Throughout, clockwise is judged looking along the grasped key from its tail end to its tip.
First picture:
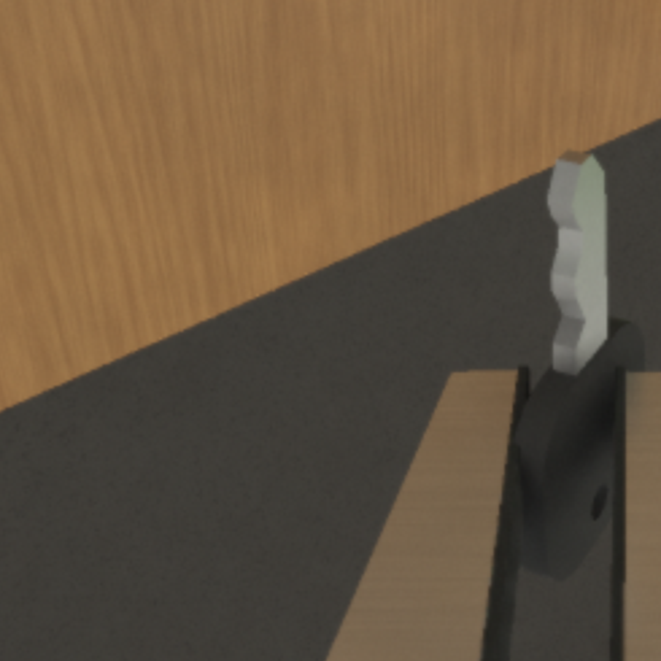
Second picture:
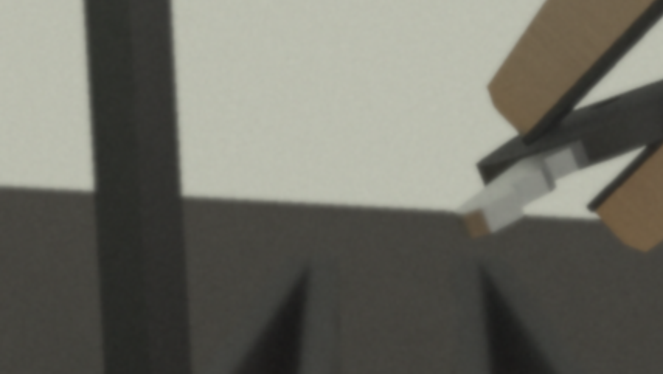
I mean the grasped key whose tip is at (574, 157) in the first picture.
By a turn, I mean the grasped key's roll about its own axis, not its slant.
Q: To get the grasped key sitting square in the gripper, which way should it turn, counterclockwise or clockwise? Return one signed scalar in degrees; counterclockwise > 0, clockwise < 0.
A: -24
